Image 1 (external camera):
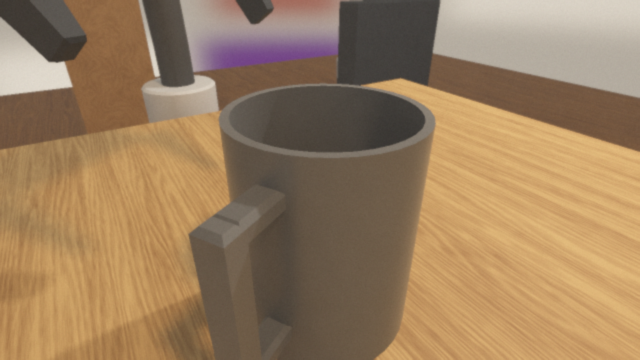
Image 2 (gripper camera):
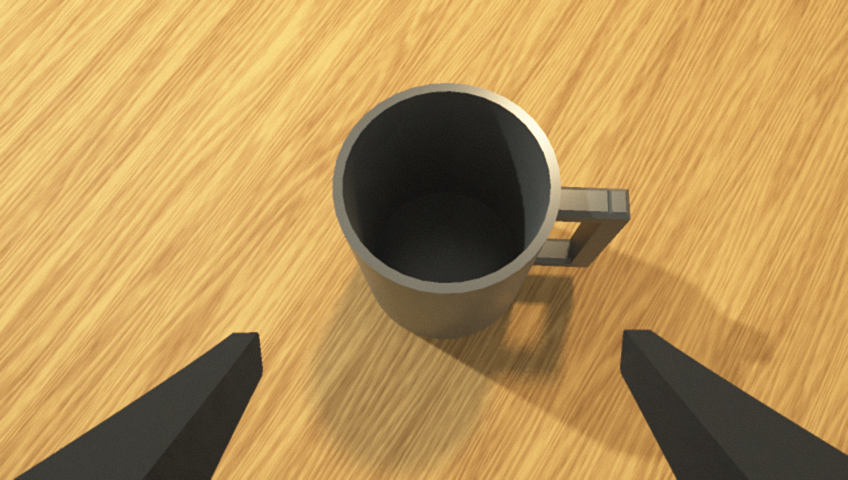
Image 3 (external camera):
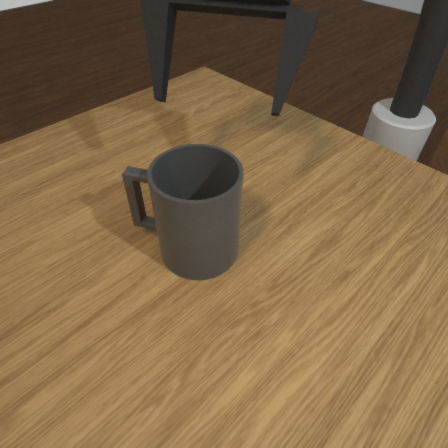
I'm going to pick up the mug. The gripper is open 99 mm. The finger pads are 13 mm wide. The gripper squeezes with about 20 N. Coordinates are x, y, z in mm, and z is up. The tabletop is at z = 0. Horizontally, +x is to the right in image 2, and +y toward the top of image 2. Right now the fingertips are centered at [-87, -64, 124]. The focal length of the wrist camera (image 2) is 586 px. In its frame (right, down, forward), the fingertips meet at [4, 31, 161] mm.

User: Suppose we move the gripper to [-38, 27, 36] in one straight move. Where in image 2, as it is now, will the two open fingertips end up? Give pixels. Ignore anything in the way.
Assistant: [436, 179] and [650, 176]

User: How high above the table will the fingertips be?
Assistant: 36 mm

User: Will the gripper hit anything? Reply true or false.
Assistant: true

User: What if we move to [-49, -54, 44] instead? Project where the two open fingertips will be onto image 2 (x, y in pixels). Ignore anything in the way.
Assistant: [411, 352] and [654, 351]
